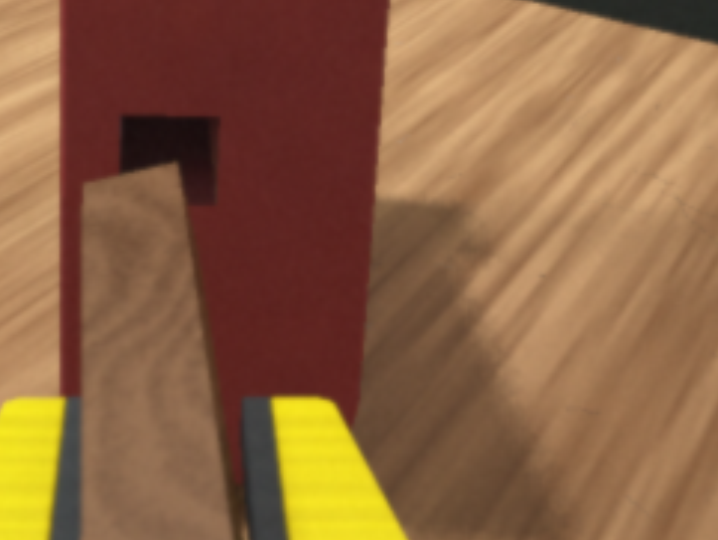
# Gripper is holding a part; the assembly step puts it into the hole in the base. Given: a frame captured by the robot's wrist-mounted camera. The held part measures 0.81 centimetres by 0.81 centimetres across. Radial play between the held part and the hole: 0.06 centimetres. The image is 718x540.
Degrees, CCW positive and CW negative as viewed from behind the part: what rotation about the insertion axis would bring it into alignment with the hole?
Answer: -14°
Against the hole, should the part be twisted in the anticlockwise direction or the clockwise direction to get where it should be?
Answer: clockwise
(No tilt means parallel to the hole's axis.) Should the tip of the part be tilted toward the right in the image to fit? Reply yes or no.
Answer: yes
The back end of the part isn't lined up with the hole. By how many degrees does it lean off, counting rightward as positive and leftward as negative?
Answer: +3°
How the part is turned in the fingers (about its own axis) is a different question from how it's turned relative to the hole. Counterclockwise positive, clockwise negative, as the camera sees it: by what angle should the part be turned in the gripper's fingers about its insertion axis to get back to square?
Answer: -12°
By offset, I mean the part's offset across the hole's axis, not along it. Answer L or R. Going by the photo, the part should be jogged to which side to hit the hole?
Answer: R
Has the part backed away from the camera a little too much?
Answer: No
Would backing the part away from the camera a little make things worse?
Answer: No
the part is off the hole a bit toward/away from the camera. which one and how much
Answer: toward, 1 mm
